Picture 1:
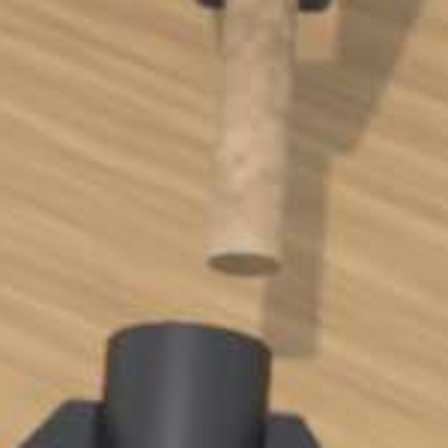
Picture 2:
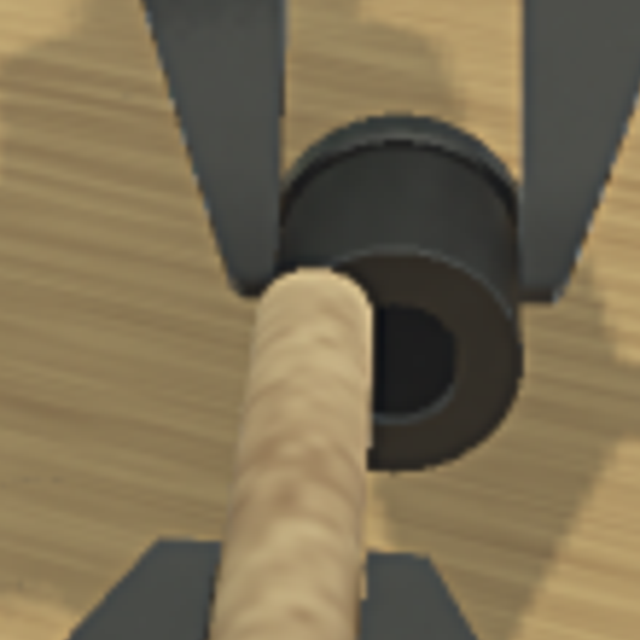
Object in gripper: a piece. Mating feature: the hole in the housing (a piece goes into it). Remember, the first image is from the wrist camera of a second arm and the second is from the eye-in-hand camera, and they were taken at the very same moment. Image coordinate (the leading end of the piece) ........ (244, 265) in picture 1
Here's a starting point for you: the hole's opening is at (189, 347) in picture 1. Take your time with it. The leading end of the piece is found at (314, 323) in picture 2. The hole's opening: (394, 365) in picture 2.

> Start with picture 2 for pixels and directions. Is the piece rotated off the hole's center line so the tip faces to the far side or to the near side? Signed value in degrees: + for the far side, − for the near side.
2

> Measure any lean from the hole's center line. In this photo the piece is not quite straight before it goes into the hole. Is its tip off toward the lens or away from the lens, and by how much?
Away from the lens, 2°

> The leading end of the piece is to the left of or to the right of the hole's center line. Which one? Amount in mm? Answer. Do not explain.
7.9 mm left
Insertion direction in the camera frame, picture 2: [0.06, -0.57, 0.82]
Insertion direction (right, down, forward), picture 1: [-0.08, 0.98, -0.20]
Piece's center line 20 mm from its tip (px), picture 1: (252, 137)
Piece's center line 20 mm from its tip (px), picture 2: (304, 428)

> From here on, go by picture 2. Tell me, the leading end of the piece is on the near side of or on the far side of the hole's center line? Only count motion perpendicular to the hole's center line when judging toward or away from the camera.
Near side

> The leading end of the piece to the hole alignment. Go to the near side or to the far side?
Far side
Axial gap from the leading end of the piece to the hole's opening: 10.1 mm
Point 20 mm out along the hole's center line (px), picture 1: (199, 225)
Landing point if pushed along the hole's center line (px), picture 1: (239, 330)
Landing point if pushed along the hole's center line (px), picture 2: (319, 274)

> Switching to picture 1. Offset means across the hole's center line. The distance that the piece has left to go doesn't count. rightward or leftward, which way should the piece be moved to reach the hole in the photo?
leftward
